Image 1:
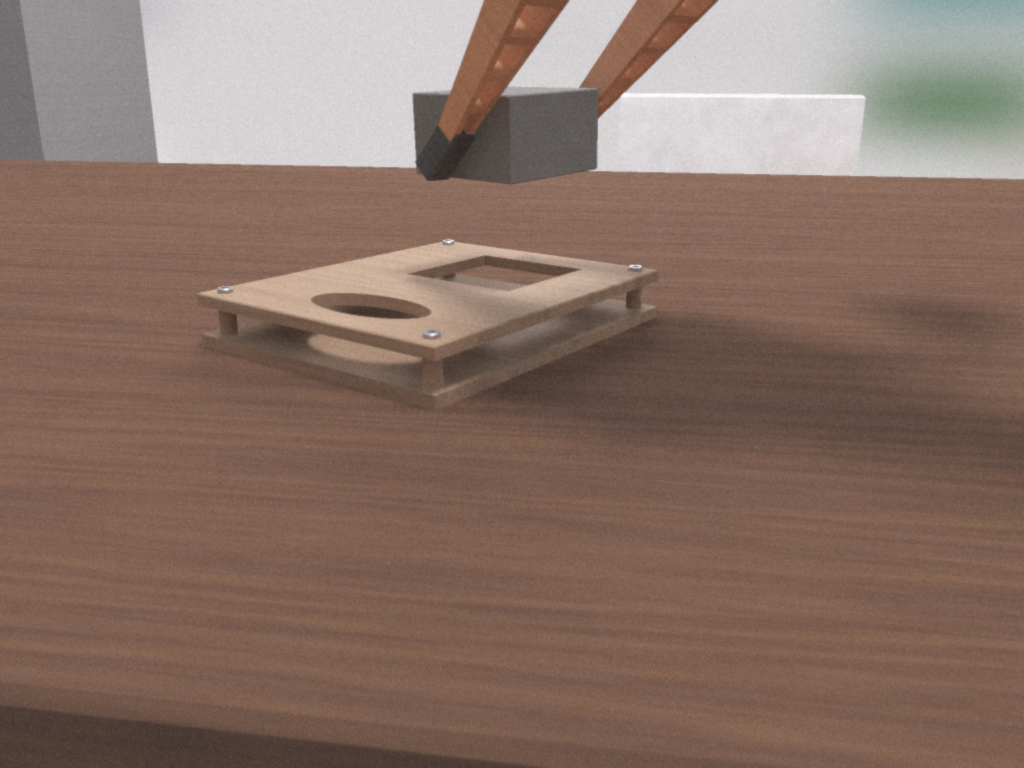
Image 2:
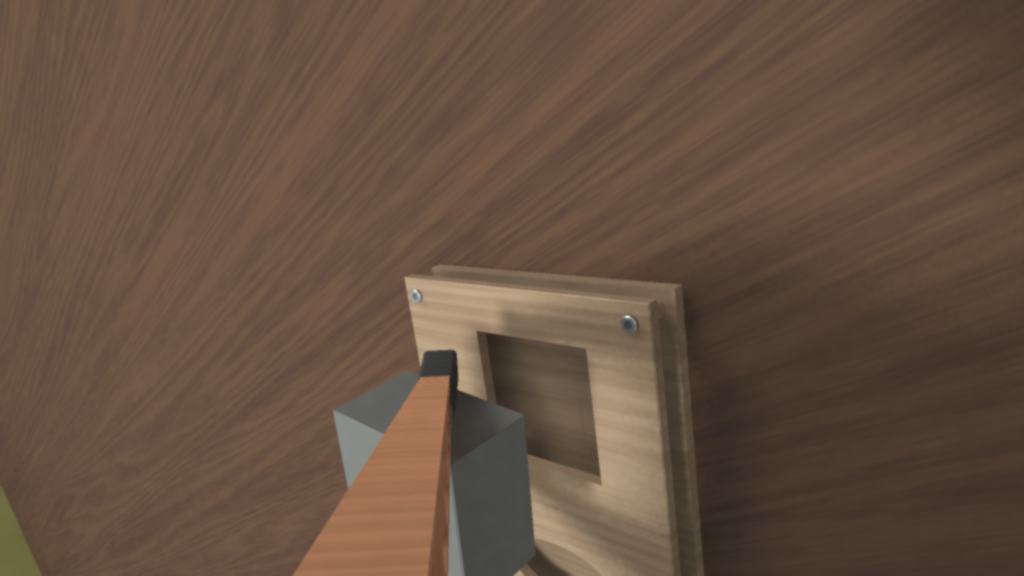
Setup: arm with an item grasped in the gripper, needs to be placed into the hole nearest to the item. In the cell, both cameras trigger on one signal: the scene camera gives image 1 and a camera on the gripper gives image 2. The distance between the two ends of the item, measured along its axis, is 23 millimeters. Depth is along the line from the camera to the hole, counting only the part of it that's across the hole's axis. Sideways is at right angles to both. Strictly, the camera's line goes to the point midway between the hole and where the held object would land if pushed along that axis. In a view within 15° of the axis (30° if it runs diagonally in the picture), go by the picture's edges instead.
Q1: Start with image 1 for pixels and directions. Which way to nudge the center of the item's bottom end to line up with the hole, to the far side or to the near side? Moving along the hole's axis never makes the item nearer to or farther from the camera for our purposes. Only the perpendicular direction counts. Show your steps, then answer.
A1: Image 1: leading end at (507, 171), hole at (495, 271)
Image 2: leading end at (470, 459), hole at (536, 405)
Let g be the gap along the axis, d the offset away from image 1's camera, and s the offset to the right in image 1
s ≈ 3.5 mm
In image 1 it looks 29.9 mm out along the axis: 0.98 g + 0.2 d = 29.9
In image 2 it looks 2.6 mm across the axis (down is positive): -1.0 d - 0.05 s = 2.6
Solving: g = 31.1 mm, d = -2.8 mm
=> far side
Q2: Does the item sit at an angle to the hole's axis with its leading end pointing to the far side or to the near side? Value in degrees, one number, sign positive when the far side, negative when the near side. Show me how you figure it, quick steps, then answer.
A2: If it were straight, the item would be seen about 84° from end-on
It's seen about 83° from end-on
Its rear end leans 84 - 83 = 1° to the near side, so its leading end points to the far side
=> +1
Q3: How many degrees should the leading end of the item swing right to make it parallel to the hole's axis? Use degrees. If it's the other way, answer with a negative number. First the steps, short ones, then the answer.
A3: Leading end at (507, 171)
20 mm back along its center line: (505, 102)
If it were straight, that would be at (507, 102)
The difference has a component of 1.7 px left
At about 3.4 px/mm, that's 1.7 / 3.4 = 0.5 mm
Its rear end leans asin(0.5 / 20) = 1° that way, so its leading end points right
=> -1
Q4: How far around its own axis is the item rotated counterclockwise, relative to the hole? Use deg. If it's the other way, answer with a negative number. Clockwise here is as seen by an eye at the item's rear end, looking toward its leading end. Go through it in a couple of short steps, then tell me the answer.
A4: Across its leading end, its midline runs from (462, 167) to (556, 176)
Matched to the hole, that would run from (457, 167) to (560, 175)
So it's rolled about 6° clockwise
=> -6
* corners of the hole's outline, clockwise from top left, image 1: (406, 274), (484, 255), (582, 269), (508, 291)
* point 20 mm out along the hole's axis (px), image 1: (495, 207)
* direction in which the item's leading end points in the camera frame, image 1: [0.02, 0.94, 0.35]
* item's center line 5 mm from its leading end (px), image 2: (456, 469)
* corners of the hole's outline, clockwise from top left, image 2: (476, 330), (586, 348), (601, 485), (495, 451)
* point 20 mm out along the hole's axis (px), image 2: (488, 435)
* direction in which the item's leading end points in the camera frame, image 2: [0.65, -0.32, 0.69]
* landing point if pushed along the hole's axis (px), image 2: (548, 408)
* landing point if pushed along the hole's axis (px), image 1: (507, 273)
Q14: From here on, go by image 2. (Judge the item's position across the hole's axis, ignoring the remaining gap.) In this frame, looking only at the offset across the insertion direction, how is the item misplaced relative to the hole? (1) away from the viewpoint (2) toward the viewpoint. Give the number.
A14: 2
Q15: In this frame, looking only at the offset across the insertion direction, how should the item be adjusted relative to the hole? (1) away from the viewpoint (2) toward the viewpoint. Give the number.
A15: 1
